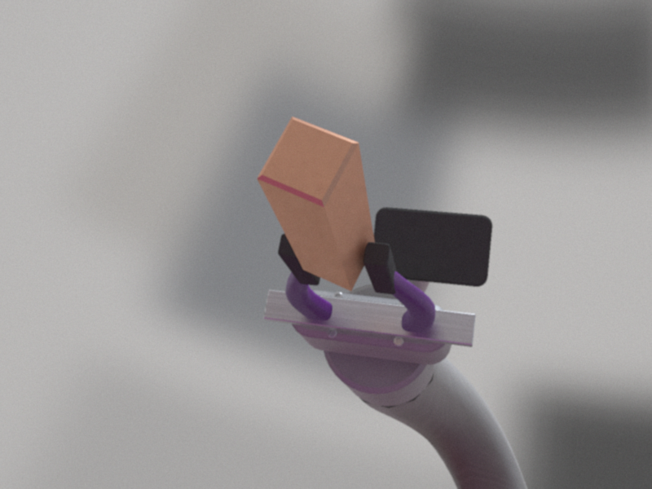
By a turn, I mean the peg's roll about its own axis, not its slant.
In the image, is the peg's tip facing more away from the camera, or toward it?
toward
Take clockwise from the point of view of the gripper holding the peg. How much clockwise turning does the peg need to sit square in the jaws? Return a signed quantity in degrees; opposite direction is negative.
17
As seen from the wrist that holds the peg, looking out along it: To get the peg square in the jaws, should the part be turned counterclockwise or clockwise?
clockwise
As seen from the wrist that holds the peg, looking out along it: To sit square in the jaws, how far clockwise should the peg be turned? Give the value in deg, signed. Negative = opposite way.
17
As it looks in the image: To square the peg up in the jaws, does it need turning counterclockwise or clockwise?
counterclockwise
